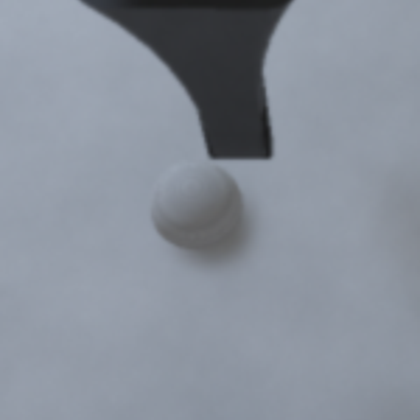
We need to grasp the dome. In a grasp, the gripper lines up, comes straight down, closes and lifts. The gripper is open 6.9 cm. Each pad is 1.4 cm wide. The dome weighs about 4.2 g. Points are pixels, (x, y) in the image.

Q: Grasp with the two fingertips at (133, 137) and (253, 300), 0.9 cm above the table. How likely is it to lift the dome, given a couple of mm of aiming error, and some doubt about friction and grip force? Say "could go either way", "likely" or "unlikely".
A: could go either way
